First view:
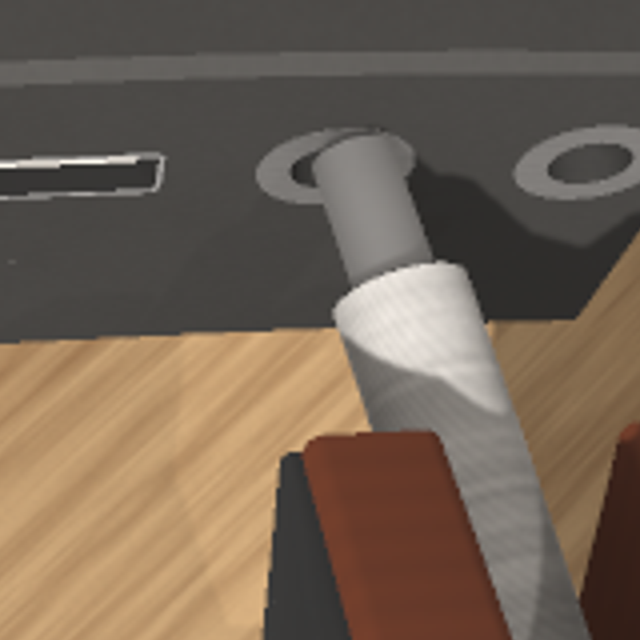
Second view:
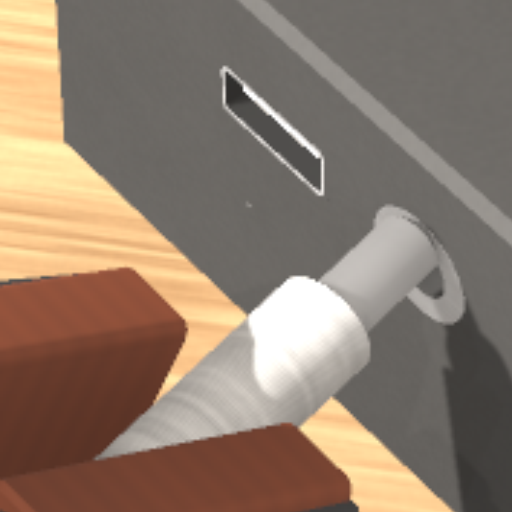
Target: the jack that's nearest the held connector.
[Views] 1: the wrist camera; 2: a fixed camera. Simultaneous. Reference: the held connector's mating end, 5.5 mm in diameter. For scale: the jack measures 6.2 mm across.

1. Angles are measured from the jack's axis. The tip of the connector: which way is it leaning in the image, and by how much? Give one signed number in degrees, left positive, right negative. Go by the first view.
10°
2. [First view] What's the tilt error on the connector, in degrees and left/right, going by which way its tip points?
10° left
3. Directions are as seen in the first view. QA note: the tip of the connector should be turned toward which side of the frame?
Right
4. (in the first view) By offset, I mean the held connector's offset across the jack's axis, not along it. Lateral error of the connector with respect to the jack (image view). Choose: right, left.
Right
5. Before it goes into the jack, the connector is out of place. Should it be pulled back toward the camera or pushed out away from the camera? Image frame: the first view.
Pushed out
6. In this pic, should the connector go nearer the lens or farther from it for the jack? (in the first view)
Farther
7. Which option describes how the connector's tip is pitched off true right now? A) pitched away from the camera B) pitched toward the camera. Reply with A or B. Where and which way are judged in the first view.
B
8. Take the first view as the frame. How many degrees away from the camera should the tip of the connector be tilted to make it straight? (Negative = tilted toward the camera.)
3°
